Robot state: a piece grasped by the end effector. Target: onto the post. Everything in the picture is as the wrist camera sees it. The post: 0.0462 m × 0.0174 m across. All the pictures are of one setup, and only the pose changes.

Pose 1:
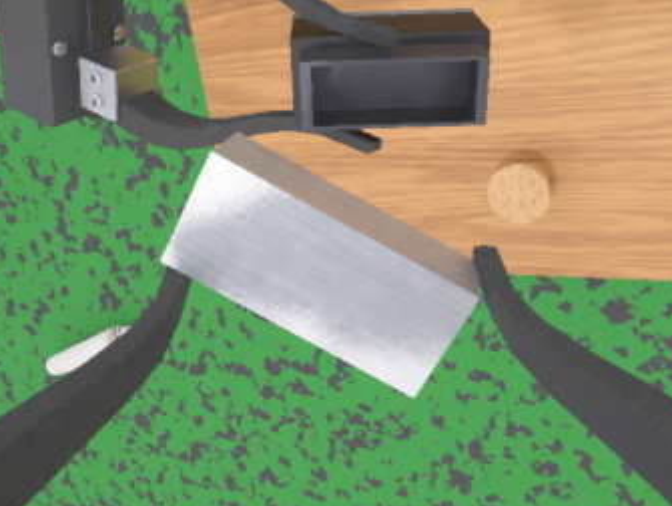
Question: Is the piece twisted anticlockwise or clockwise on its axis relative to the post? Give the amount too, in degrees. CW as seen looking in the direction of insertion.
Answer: 28° clockwise
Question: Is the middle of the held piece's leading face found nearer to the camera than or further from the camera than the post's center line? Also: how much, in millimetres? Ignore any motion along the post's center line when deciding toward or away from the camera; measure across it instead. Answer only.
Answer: 11 mm further
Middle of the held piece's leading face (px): [330, 245]

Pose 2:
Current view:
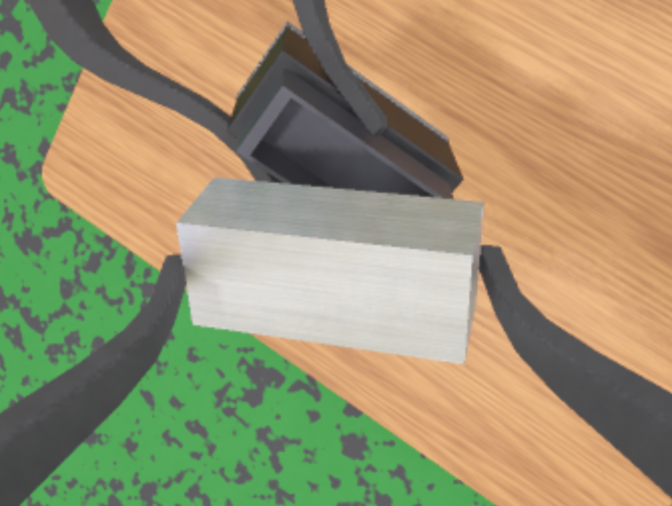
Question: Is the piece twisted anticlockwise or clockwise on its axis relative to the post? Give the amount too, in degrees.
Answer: 37° anticlockwise
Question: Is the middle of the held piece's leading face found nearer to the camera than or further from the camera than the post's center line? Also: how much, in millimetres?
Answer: 3 mm further
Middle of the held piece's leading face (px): [344, 240]

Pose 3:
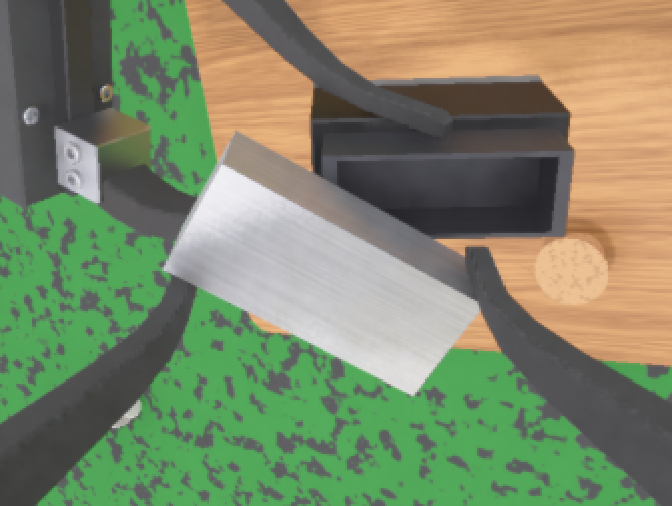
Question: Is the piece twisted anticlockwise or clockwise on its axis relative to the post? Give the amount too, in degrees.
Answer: 32° clockwise
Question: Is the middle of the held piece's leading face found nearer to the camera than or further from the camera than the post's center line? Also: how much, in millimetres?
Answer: 6 mm further
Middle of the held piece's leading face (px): [326, 242]

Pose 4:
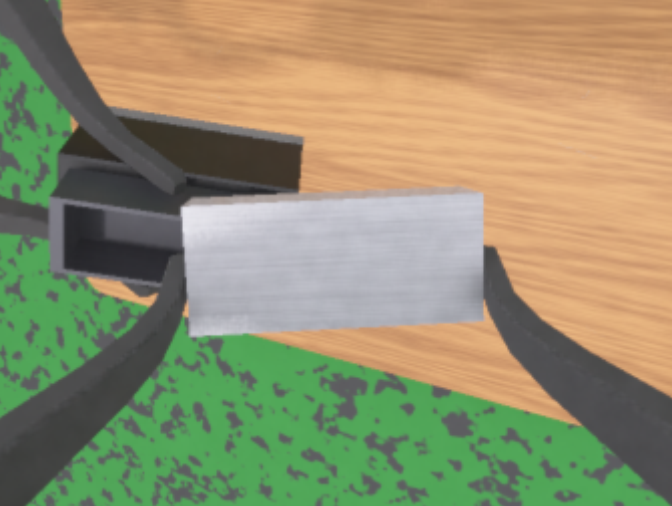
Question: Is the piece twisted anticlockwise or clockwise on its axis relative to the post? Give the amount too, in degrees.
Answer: 11° anticlockwise
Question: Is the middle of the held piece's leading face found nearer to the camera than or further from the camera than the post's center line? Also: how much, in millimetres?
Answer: 11 mm nearer
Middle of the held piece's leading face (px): [328, 249]

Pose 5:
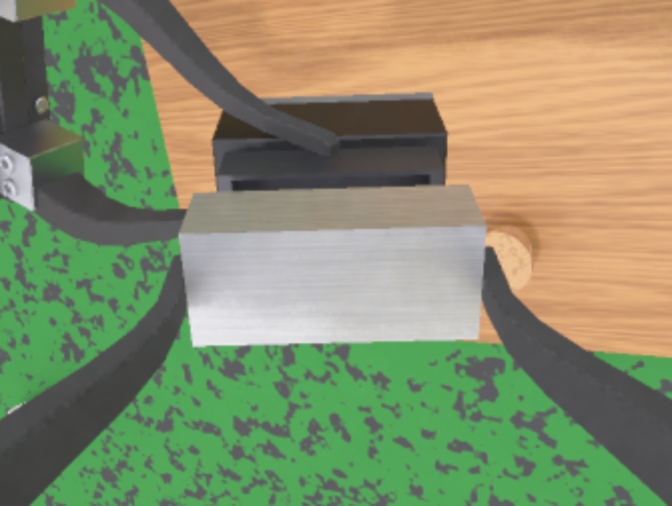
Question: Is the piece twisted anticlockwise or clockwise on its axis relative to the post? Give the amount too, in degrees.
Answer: 0°
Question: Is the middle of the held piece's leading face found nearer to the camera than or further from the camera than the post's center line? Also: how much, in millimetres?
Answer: 0 mm
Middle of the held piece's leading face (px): [332, 241]

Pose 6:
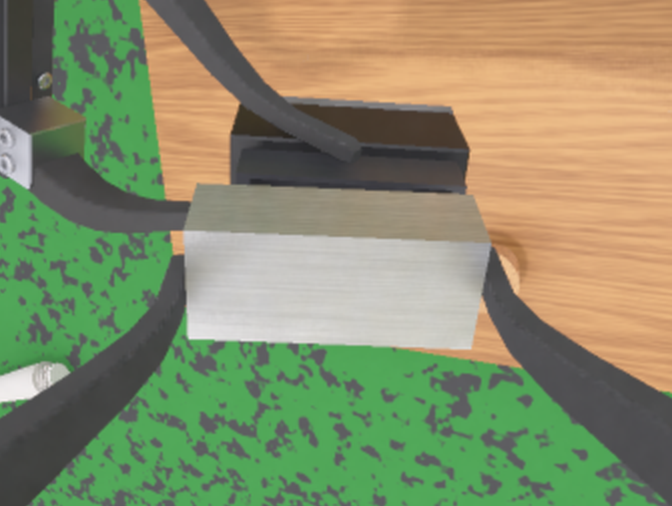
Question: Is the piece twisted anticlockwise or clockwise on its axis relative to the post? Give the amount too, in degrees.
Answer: 1° anticlockwise
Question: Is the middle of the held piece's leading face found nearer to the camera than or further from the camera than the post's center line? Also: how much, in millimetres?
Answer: 0 mm
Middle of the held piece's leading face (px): [331, 240]

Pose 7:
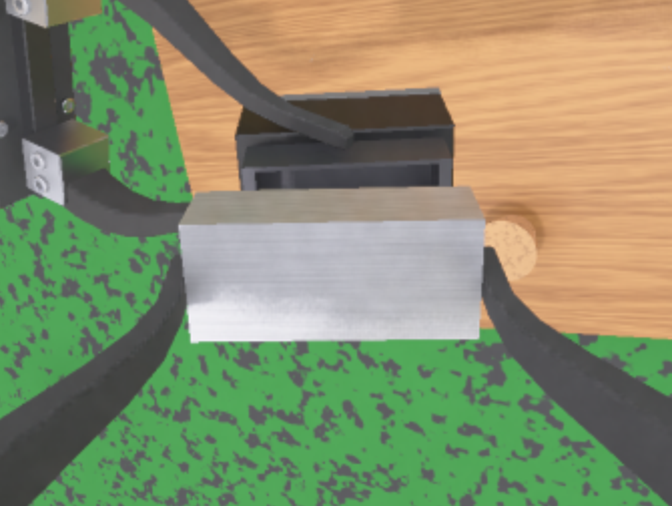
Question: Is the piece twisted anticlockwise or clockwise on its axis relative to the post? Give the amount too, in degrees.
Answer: 1° clockwise
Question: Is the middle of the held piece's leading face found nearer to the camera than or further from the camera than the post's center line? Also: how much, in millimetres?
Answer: 3 mm nearer
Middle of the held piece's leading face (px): [333, 243]
